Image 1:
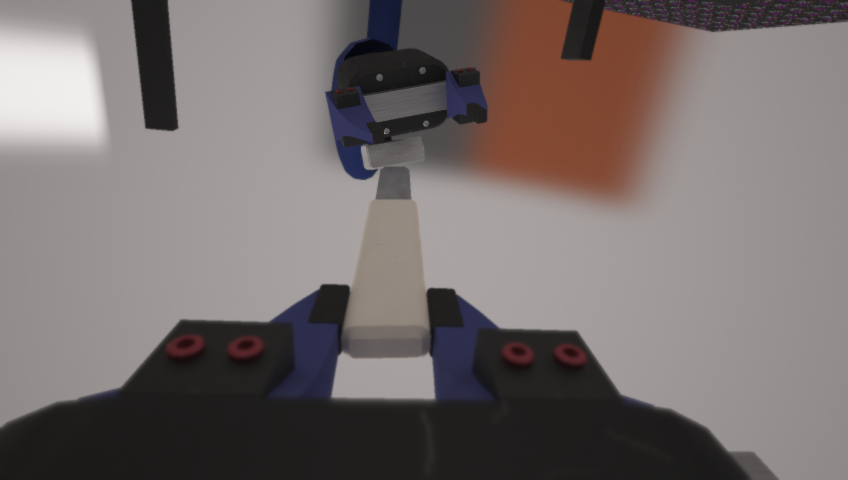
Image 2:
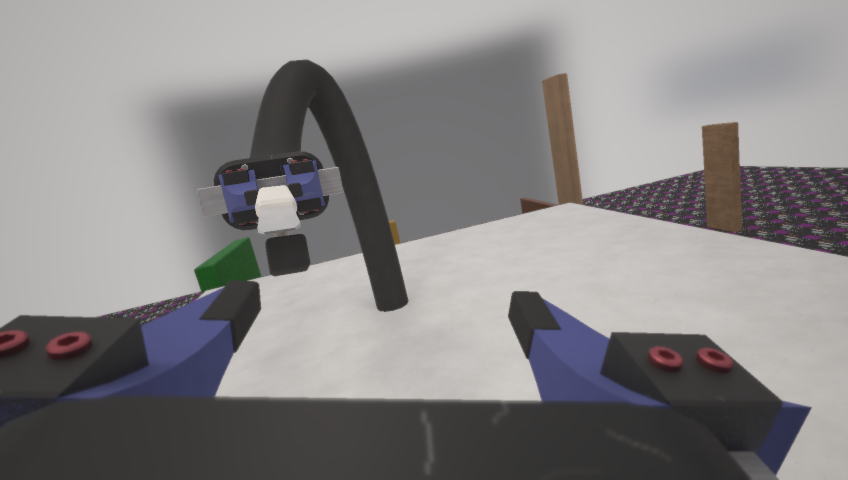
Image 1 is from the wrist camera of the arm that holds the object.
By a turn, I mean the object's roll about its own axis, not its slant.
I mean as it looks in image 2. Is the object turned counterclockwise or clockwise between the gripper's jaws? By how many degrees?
Clockwise, 3.1 deg
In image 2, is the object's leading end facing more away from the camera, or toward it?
Toward
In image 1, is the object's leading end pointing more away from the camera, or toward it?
Away
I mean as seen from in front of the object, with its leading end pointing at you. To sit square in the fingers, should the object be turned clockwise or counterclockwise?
Counterclockwise
